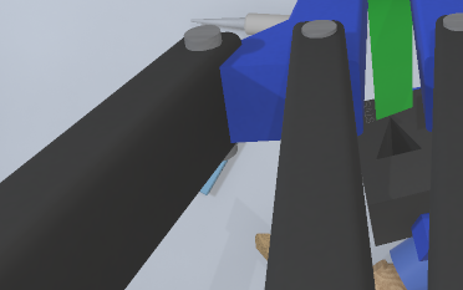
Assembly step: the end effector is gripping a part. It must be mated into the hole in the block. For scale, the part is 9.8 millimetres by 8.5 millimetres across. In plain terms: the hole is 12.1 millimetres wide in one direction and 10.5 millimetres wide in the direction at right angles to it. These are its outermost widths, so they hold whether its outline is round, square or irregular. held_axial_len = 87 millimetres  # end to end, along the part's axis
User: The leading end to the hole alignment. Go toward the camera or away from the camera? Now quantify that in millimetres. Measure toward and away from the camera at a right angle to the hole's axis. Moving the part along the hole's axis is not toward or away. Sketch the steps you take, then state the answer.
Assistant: Leading end at (390,105), hole at (396,141)
Gap along the axis ≈ 8.9 mm
Pushed straight in, it lands at (391,120)
Its miss has a component of 21.0 px away from the camera
Scale that way ≈ 3.64 px/mm
Offset = 21.0 / 3.64 = 5.8 mm
Answer: toward, 5.8 mm
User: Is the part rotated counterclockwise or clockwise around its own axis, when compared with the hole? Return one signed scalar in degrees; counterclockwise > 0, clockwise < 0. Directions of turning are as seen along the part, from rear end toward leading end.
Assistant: 9
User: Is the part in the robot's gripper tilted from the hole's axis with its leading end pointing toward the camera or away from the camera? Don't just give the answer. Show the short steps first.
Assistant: Leading end at (390,105)
30 mm back along its center line: (387,28)
If it were straight, that would be at (387,44)
The difference has a component of 16.6 px away from the camera
At about 3.94 px/mm, that's 16.6 / 3.94 = 4.2 mm
Its rear end leans asin(4.2 / 30) = 8° that way, so its leading end points toward the camera
Answer: toward
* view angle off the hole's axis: 22 deg
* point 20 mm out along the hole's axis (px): (394,107)
